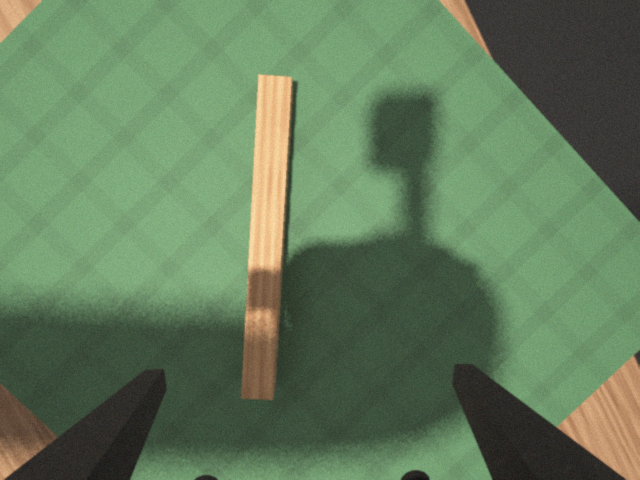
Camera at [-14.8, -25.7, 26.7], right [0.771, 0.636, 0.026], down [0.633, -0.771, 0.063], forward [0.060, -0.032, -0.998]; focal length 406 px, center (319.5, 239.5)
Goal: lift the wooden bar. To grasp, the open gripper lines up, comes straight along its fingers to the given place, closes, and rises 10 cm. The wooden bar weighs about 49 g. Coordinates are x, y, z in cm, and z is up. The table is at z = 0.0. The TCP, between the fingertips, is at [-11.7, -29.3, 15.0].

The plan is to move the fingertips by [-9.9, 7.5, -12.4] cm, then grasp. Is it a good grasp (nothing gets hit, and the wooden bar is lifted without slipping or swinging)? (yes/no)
no

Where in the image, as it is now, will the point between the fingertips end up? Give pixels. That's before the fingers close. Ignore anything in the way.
[260, 87]
